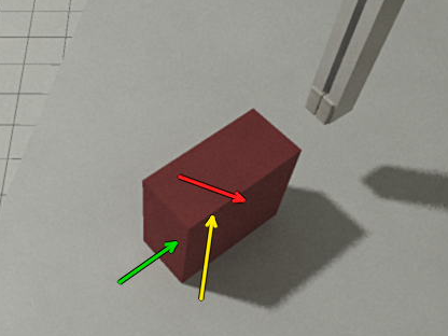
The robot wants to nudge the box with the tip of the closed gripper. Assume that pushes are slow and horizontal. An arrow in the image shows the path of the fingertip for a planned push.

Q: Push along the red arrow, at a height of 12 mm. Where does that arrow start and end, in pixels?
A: From (179, 176) to (243, 200)

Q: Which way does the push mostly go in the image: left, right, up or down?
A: right

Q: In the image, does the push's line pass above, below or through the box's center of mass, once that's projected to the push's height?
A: Above it

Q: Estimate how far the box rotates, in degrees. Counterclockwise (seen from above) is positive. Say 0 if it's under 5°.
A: -35
